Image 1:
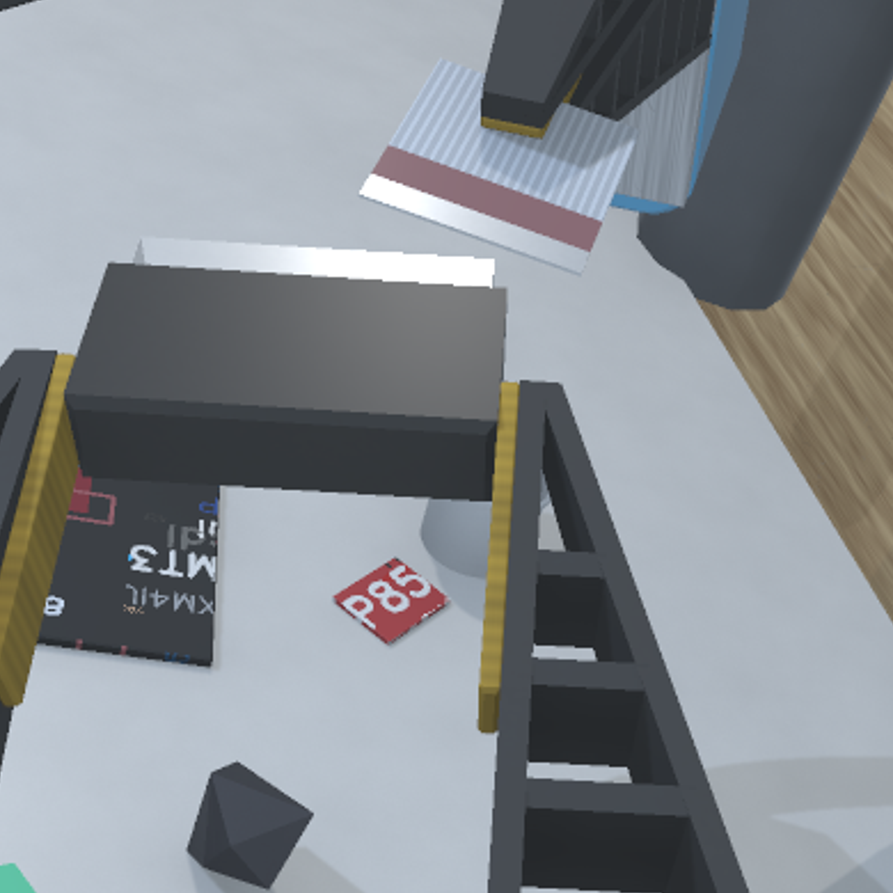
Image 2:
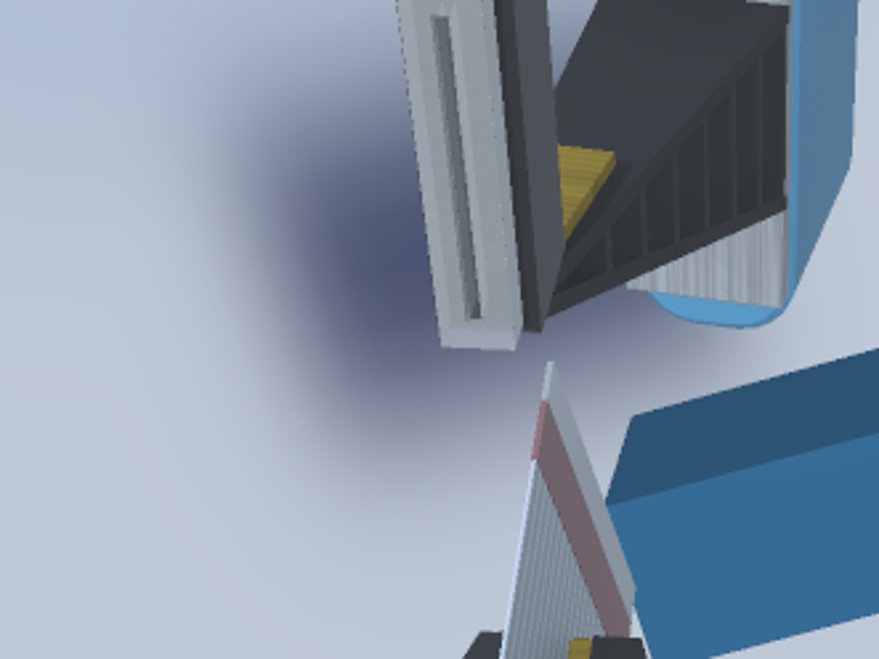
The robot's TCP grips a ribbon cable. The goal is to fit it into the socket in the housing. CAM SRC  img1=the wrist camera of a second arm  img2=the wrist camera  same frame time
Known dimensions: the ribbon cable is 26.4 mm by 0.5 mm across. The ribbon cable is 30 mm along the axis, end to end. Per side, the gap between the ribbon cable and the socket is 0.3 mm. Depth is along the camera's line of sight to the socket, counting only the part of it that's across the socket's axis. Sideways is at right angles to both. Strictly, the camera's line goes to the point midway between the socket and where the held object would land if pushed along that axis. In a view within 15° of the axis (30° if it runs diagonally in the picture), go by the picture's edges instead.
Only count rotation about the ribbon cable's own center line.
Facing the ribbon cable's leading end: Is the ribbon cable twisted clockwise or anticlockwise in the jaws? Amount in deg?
10 degrees clockwise
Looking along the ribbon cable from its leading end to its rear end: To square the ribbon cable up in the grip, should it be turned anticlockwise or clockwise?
Anticlockwise
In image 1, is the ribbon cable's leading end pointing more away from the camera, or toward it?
Toward
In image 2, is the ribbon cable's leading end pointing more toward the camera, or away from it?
Away
